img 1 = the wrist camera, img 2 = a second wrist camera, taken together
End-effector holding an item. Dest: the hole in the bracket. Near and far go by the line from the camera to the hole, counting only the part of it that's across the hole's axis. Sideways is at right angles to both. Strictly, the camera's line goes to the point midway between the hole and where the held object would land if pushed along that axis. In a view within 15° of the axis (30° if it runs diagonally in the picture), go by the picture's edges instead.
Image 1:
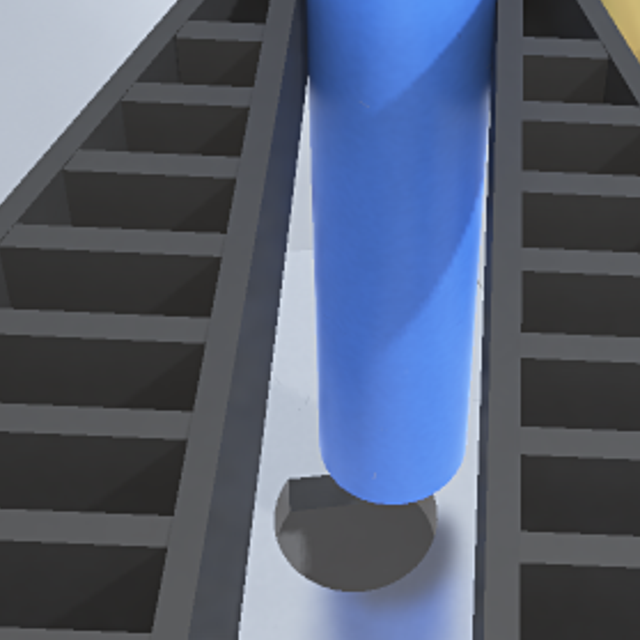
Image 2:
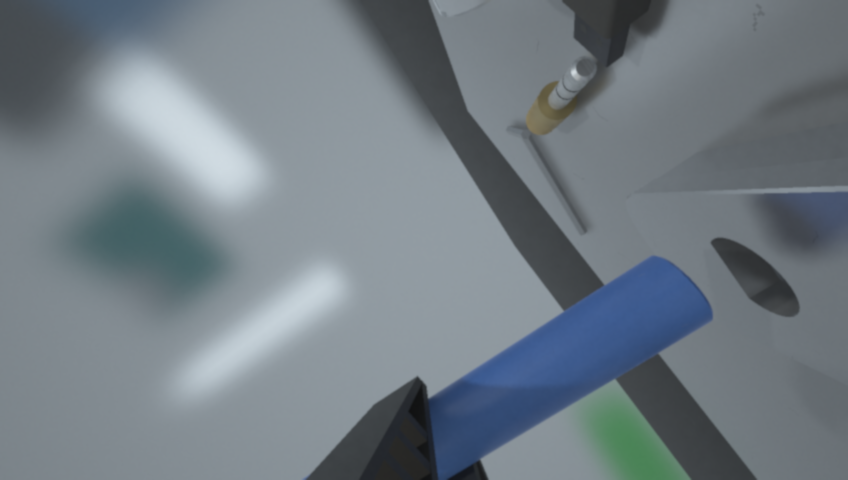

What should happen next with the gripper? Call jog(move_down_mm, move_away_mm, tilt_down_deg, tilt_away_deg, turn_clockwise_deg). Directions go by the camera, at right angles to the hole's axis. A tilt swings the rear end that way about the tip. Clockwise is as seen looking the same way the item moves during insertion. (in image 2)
jog(4.1, 0.1, 0, 0, -10)

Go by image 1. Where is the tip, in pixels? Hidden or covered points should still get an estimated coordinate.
(393, 442)

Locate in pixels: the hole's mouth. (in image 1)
(355, 516)

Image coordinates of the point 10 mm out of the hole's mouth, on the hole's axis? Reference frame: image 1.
(355, 458)

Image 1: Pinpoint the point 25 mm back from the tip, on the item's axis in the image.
(396, 275)

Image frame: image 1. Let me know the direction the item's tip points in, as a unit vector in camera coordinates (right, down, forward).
[-0.05, 0.74, 0.67]

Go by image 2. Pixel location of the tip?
(681, 286)

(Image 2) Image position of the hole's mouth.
(750, 276)

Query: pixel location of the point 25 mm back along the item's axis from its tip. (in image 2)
(558, 362)

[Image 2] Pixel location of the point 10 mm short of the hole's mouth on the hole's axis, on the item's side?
(695, 309)

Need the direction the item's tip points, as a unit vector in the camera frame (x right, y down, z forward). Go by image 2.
[0.80, -0.58, -0.15]

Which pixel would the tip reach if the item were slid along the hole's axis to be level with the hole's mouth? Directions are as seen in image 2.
(729, 256)

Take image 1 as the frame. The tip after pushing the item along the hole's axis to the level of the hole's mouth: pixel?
(391, 494)

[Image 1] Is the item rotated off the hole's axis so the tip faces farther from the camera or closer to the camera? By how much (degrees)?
0 deg
